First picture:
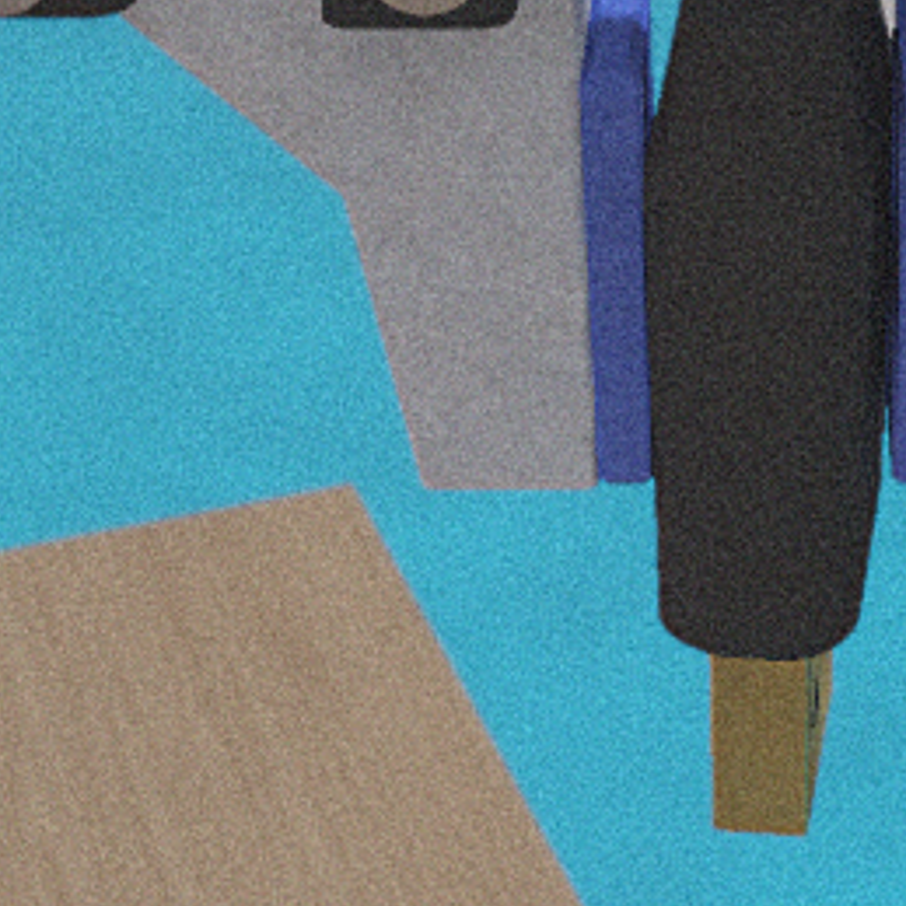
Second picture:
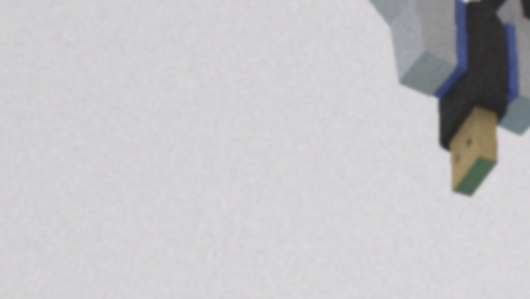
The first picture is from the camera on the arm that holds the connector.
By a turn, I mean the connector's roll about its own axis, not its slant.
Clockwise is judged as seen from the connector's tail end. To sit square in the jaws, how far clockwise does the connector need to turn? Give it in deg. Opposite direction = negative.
-7

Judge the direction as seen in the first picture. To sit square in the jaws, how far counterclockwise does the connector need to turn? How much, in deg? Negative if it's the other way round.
+7
